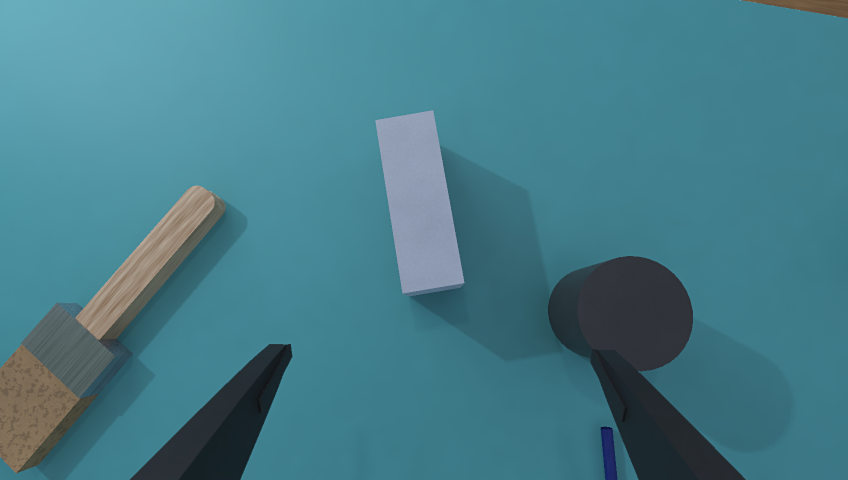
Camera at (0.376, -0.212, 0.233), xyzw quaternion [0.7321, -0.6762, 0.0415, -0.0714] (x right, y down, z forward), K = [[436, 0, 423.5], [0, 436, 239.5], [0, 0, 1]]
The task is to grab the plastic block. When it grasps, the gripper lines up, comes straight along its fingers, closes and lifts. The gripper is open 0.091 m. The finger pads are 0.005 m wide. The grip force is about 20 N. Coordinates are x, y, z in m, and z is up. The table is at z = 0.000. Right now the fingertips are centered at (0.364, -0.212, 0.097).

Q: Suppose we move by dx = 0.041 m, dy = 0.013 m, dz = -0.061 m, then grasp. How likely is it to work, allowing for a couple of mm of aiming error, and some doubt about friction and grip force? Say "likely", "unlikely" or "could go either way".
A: could go either way

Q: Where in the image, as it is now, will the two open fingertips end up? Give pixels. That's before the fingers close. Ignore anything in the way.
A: (319, 245) and (518, 247)
